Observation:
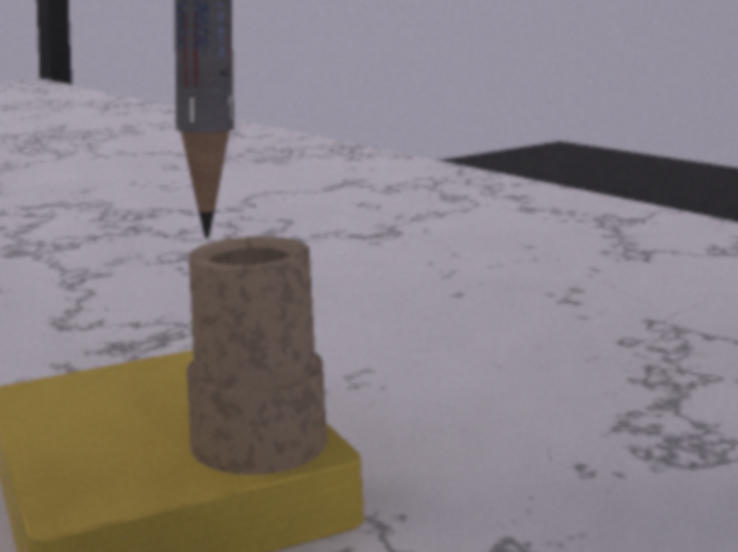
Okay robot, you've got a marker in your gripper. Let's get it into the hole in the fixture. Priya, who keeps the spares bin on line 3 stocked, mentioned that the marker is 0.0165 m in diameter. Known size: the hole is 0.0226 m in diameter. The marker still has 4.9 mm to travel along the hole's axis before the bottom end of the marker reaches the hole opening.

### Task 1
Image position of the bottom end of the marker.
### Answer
[207, 237]
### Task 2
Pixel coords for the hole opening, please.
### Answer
[249, 251]
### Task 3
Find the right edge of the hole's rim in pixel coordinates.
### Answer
[289, 249]
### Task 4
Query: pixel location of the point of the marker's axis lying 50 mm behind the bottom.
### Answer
[203, 56]
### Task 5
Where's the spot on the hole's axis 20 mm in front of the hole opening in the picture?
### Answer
[245, 179]
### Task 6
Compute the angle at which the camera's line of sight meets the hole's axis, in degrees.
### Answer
75 degrees
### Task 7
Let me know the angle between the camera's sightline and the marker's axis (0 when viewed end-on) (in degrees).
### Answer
79 degrees
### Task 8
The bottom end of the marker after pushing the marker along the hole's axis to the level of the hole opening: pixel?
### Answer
[207, 255]
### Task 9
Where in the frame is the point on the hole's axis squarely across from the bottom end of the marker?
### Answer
[248, 233]
